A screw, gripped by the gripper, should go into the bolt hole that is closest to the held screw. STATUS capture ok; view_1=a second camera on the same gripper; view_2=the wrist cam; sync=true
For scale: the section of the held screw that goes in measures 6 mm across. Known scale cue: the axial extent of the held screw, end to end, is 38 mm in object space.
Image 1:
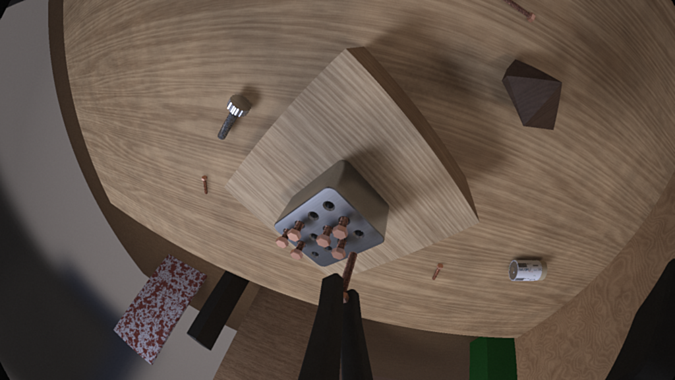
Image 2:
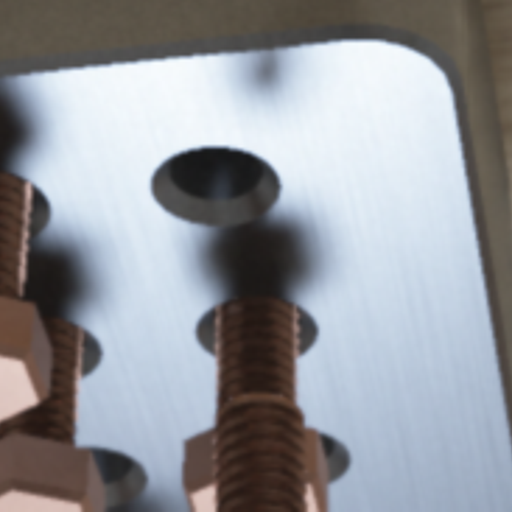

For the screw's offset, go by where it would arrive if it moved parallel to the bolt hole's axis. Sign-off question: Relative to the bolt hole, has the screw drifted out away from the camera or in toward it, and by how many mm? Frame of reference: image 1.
Out away from the camera, 4.0 mm

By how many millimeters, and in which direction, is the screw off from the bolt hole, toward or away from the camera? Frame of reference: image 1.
4.0 mm away from the camera

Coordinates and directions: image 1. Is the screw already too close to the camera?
No

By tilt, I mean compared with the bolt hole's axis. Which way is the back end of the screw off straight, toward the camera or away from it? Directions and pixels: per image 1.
Away from the camera, by 2°.

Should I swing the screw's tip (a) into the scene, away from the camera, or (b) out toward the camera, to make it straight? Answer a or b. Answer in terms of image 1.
a
